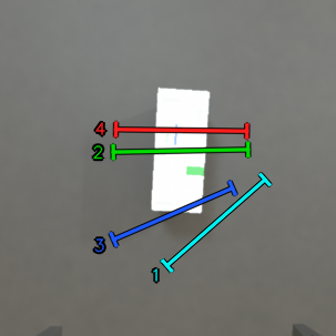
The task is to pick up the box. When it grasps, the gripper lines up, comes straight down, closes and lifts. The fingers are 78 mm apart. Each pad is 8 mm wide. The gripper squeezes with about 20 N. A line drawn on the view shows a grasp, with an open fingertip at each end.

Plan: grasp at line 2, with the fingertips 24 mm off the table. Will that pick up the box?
Yes.
